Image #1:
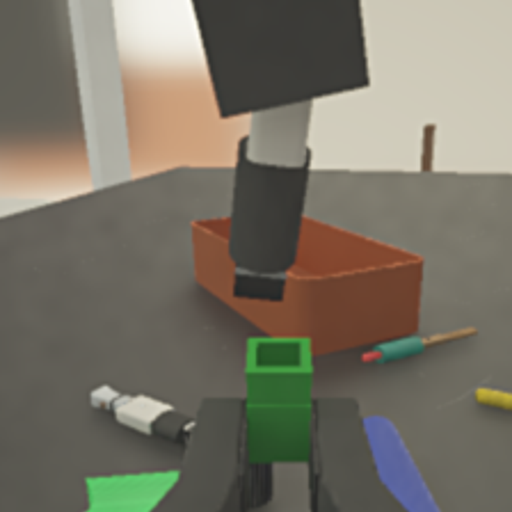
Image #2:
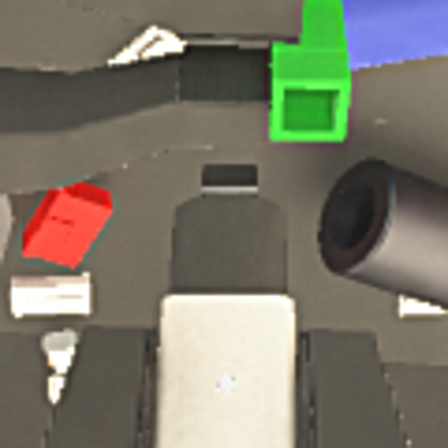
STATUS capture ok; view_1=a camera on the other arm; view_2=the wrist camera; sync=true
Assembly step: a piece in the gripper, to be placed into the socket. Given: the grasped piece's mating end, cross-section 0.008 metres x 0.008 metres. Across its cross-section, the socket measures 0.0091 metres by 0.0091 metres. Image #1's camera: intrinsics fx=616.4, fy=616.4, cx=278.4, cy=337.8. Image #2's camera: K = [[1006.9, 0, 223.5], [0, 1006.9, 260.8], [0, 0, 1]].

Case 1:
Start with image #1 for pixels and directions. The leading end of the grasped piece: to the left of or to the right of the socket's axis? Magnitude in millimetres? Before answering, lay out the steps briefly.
Tip at [257, 288], socket at [278, 354]
Gap along the axis ≈ 21.4 mm
Pushed straight in, it lands at [260, 393]
Its miss has a component of 19.2 px to the left
Scale that way ≈ 5.22 px/mm
Offset = 19.2 / 5.22 = 3.7 mm
Answer: Left, 3.7 mm
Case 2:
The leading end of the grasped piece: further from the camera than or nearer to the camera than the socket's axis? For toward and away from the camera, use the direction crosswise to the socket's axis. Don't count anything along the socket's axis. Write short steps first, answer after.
Image #1: tip at [257, 288], socket at [278, 354]
Image #2: tip at [230, 181], socket at [309, 110]
Let g be the gap along the axis, d the offset away from image #1's camera, and s the offset to the right in image #1
s ≈ -3.7 mm
In image #1 it looks 10.7 mm out along the axis: 0.84 g + 0.55 d + 0.01 s = 10.7
In image #2 it looks -12.5 mm across the axis (right is positive): 0.99 d - 0.11 s = -12.5
Solving: g = 21.3 mm, d = -13.0 mm
Answer: Nearer
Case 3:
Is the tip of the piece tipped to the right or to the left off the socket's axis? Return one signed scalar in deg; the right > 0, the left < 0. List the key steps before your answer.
Tip at [257, 288]
20 mm back along its center line: [272, 168]
If it were straight, that would be at [255, 167]
The difference has a component of 17.1 px to the right
At about 6.79 px/mm, that's 17.1 / 6.79 = 2.5 mm
Its back end leans asin(2.5 / 20) = 7° that way, so its tip points to the left
Answer: -7
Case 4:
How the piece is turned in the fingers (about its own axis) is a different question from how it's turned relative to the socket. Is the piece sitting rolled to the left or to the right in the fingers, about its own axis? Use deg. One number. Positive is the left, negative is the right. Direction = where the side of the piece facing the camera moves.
-1
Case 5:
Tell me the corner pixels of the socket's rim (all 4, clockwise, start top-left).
[256, 342], [300, 342], [302, 367], [255, 367]
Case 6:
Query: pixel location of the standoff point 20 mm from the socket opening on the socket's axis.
[278, 263]
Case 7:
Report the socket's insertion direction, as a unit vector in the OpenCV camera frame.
[0.00, 0.85, 0.53]
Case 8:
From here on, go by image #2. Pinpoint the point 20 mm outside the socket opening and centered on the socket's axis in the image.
[315, 193]
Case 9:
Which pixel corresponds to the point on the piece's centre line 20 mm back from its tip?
[228, 292]
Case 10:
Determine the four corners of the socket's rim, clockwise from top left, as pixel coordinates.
[283, 88], [339, 89], [334, 132], [280, 131]
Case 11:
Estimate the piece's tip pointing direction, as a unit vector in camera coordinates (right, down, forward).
[0.02, -0.81, 0.58]
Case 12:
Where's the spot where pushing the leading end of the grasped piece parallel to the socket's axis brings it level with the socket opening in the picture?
[231, 92]
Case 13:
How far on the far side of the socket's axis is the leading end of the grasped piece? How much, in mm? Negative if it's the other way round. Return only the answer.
-4.3
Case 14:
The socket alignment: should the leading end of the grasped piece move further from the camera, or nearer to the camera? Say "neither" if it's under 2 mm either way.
Further
